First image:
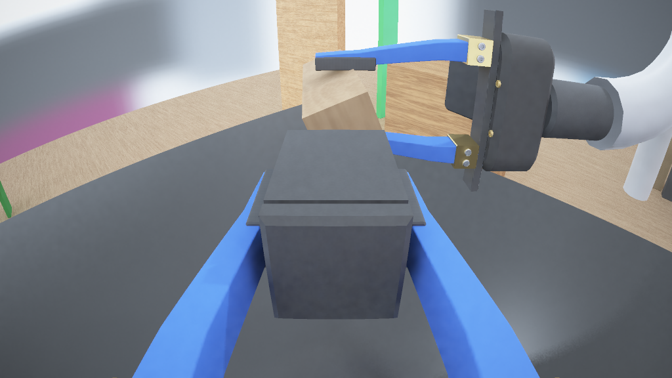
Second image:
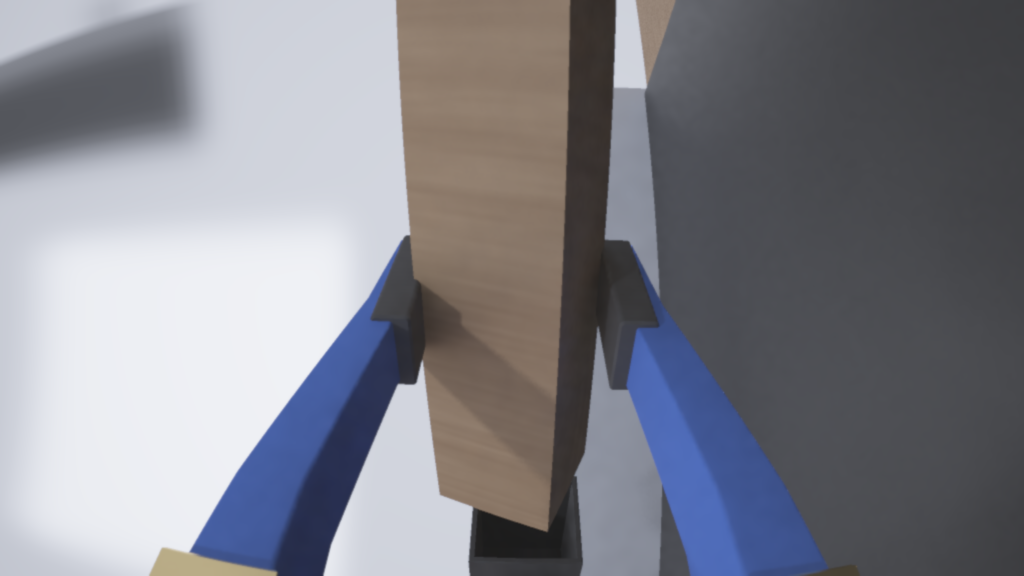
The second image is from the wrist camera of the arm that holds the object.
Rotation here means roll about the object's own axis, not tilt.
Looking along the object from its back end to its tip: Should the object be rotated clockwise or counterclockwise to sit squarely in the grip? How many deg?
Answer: counterclockwise, 22°

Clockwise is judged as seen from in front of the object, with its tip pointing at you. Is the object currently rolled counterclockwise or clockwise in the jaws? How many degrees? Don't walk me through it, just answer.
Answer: counterclockwise, 22°

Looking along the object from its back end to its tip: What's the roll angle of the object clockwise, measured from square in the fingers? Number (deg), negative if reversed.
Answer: 22
